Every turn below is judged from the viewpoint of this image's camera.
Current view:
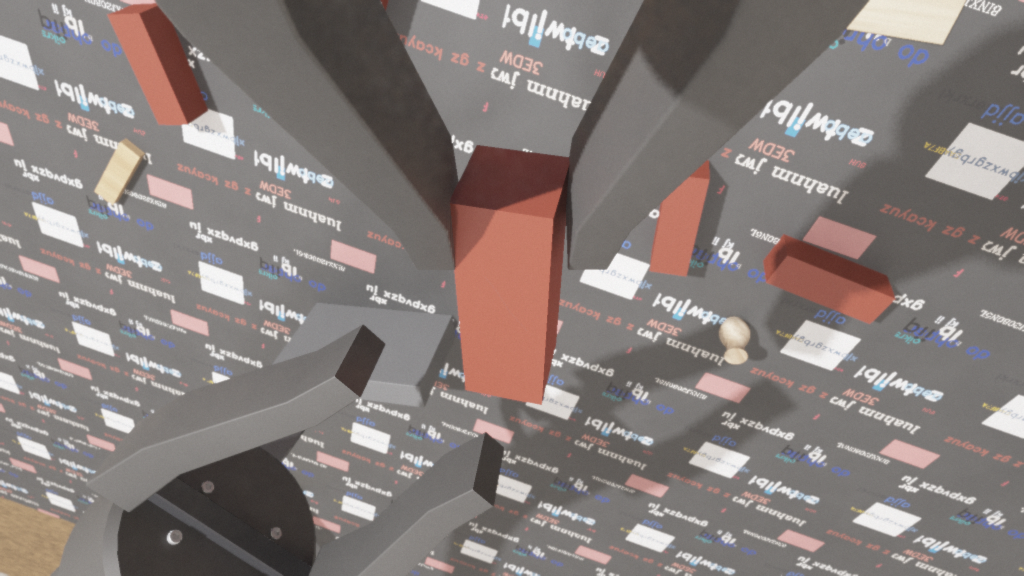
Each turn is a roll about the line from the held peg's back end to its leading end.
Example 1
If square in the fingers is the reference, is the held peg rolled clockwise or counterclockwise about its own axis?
clockwise
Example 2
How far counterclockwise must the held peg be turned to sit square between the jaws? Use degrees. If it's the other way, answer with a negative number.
13
